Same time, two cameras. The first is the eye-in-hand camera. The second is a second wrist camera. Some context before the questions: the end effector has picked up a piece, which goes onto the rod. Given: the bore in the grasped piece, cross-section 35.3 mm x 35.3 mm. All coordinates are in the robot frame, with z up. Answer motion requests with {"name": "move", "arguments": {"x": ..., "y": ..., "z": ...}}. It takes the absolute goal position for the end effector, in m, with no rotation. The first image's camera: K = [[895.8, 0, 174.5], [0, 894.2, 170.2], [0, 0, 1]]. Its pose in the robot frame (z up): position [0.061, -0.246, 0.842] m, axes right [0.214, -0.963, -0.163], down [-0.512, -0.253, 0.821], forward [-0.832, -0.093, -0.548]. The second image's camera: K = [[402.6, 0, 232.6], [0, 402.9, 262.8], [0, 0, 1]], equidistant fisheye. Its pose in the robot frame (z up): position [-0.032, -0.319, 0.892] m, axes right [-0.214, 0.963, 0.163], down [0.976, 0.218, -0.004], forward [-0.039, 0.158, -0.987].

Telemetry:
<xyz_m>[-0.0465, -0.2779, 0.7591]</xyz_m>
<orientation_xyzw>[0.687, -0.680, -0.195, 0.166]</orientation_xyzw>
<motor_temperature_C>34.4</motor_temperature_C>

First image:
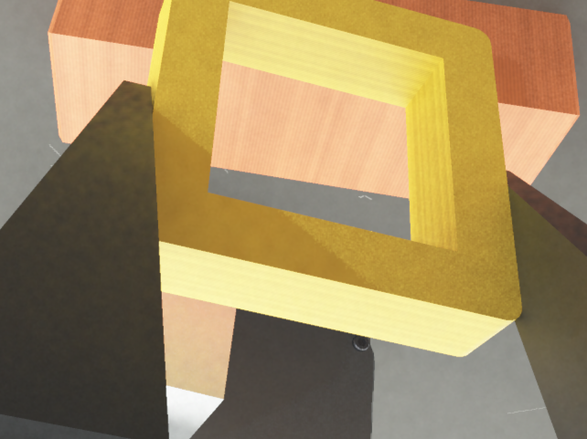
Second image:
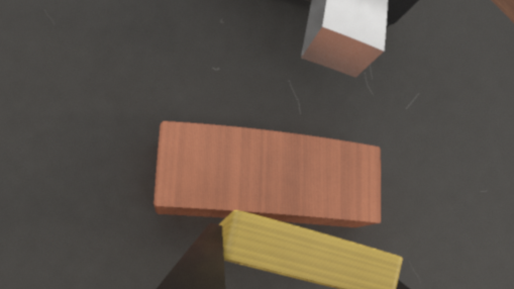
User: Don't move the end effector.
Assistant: {"name": "move", "arguments": {"x": -0.0465, "y": -0.2779, "z": 0.7591}}
